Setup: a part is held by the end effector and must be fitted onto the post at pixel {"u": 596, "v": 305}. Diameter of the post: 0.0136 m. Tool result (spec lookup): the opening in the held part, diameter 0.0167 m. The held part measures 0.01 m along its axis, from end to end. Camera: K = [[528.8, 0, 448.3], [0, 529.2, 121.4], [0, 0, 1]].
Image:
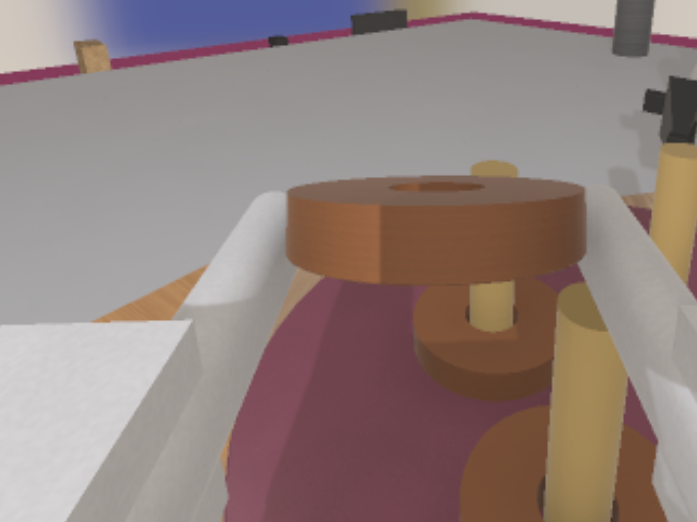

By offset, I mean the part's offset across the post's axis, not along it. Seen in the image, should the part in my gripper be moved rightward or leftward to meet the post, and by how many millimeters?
Rightward, 27.7 mm
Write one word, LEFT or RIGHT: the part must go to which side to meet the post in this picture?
RIGHT
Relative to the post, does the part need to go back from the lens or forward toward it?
Back from the lens, 4.5 mm.
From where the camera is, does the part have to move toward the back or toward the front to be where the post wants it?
back
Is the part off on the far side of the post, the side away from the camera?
No
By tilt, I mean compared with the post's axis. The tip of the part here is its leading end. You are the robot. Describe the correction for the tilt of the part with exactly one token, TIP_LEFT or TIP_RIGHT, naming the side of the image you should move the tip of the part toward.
TIP_LEFT
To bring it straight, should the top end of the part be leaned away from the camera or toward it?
Lean it 20 degrees toward the camera.
